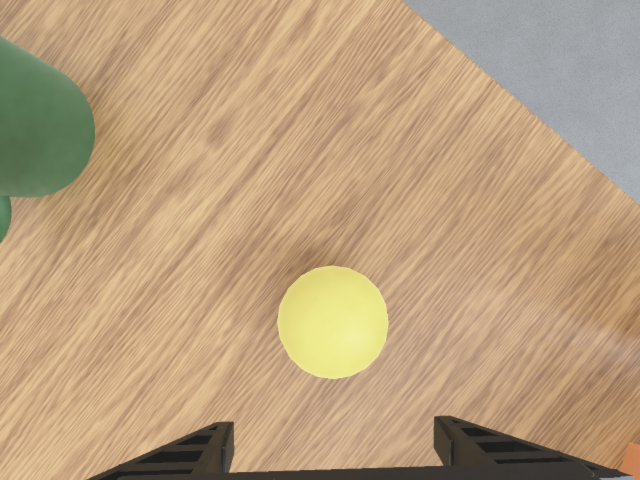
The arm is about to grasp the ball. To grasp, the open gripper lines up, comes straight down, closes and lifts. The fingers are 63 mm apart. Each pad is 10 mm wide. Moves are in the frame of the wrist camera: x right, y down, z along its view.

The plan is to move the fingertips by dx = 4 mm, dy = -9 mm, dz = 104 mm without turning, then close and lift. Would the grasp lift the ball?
No.

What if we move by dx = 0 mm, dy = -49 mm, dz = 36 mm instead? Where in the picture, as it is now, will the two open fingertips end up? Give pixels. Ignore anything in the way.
(252, 272) and (409, 270)

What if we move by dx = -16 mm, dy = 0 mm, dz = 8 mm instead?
(191, 426) and (380, 421)
